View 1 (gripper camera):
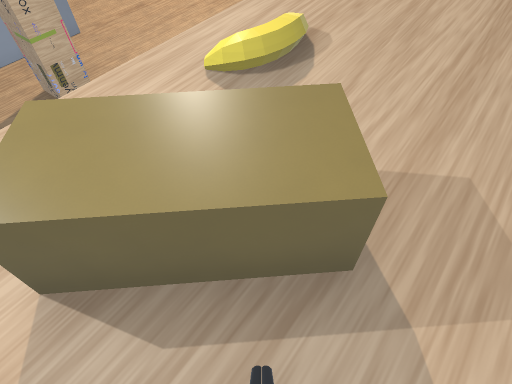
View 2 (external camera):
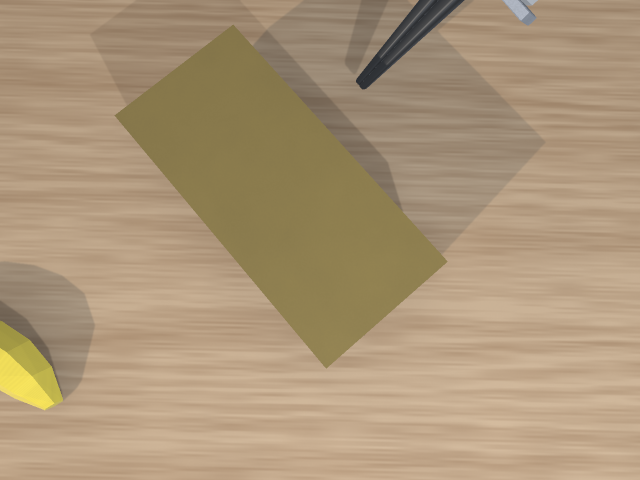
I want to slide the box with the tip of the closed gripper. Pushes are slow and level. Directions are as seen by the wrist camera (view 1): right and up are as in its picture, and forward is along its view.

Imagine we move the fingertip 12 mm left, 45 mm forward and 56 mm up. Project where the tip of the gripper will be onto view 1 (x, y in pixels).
(239, 228)

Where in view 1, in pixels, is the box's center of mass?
(192, 187)

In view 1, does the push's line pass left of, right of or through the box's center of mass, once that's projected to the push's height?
Right of it

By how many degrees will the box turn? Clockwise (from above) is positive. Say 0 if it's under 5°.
-10
